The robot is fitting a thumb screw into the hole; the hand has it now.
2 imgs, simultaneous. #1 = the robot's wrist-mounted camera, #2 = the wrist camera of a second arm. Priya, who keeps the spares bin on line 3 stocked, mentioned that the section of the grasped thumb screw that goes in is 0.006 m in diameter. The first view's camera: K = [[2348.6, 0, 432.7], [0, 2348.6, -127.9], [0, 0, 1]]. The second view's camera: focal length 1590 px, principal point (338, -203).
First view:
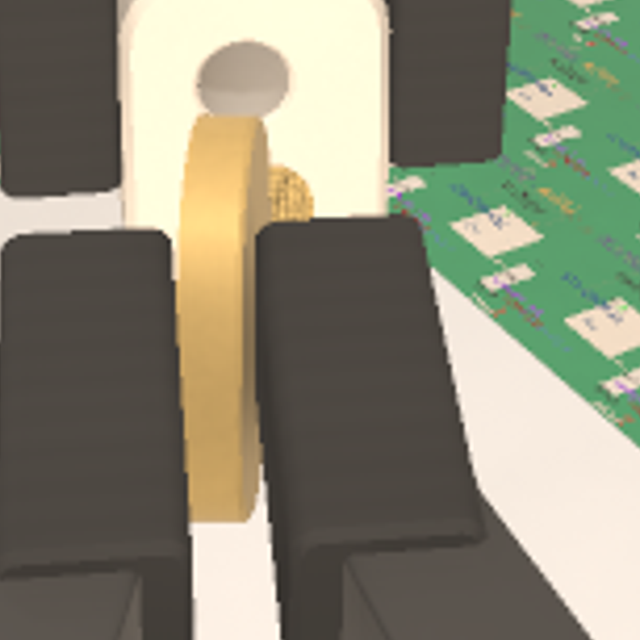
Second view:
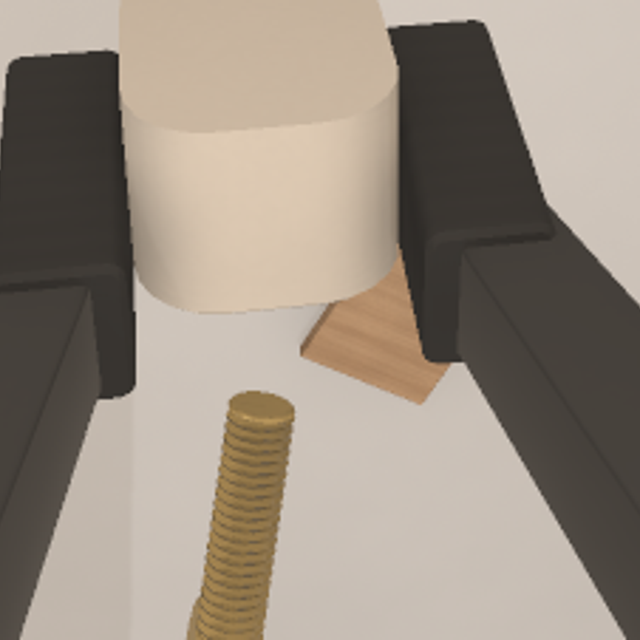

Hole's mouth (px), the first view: (244, 85)
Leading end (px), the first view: (273, 204)
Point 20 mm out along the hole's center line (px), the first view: (275, 228)
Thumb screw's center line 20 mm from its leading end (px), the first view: (242, 278)
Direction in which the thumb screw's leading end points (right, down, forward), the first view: [0.03, -0.09, 1.00]
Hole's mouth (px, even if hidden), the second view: (251, 232)
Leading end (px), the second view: (262, 404)
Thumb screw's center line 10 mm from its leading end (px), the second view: (245, 518)
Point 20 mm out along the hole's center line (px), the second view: (261, 421)
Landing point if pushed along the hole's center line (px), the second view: (254, 235)
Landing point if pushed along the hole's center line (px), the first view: (246, 80)
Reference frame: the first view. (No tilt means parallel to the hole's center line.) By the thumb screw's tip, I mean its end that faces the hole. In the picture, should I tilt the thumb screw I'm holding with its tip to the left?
Yes
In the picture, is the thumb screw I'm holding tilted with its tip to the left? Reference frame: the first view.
No
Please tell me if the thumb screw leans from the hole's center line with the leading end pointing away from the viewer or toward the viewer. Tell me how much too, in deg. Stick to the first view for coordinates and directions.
22 degrees away
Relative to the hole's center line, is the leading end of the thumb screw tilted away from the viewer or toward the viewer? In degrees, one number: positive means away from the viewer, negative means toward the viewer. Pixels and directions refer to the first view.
22
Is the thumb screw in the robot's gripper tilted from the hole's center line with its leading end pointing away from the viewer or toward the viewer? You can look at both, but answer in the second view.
Away
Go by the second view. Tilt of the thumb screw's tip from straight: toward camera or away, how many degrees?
Away, 21°
